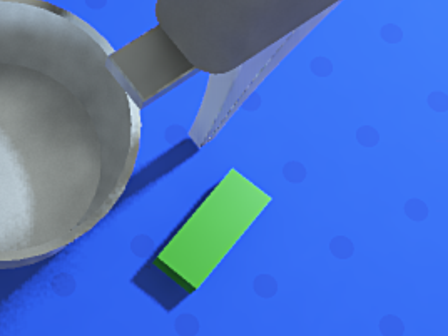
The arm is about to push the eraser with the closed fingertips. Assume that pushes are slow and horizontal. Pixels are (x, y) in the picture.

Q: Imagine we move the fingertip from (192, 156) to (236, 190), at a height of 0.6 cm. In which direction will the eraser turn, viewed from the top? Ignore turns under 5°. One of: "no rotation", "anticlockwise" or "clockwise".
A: clockwise
